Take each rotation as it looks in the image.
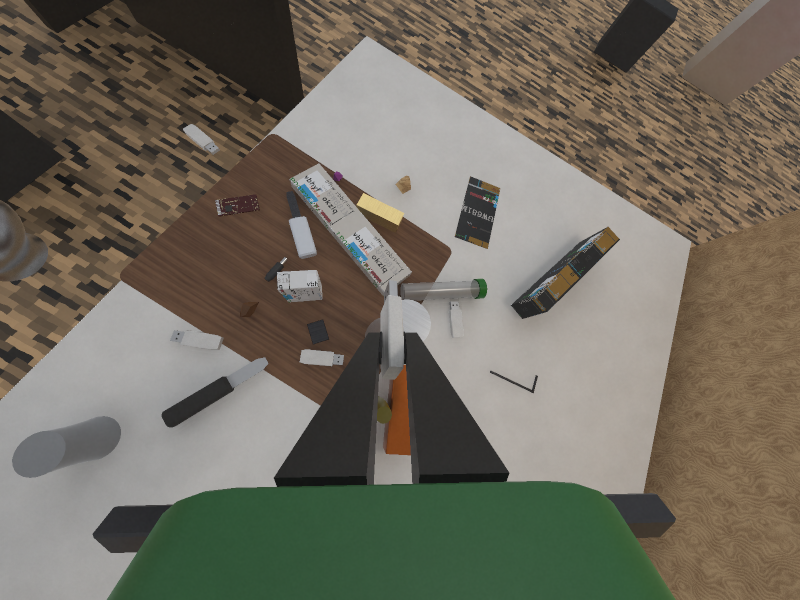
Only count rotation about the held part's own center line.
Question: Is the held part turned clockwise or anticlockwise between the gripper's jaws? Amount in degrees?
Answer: 15° clockwise
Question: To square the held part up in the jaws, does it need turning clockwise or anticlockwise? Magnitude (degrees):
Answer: 15° anticlockwise
